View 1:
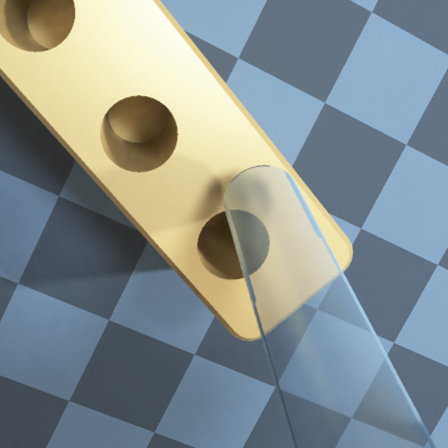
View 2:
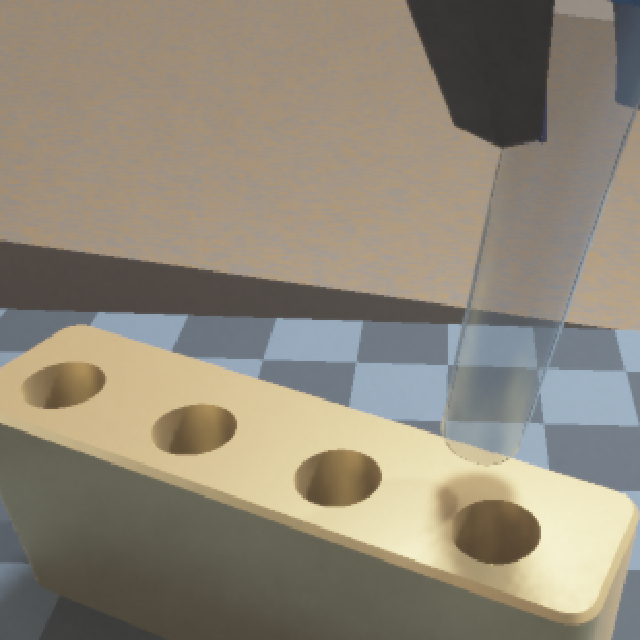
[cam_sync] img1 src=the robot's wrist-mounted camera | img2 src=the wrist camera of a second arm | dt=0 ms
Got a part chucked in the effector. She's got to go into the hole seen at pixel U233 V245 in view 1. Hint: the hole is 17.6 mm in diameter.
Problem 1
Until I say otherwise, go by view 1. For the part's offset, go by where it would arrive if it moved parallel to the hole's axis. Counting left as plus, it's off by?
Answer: -3.8 mm
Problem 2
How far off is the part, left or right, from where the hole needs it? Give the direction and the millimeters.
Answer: 3.8 mm right
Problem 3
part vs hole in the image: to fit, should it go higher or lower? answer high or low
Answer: low
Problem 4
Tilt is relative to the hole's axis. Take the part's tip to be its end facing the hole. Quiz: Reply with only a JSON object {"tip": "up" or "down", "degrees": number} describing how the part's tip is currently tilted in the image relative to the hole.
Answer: {"tip": "up", "degrees": 15}
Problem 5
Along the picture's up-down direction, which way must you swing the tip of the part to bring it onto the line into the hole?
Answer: Downward
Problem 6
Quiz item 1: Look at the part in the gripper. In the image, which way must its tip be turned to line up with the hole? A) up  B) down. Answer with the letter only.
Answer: B
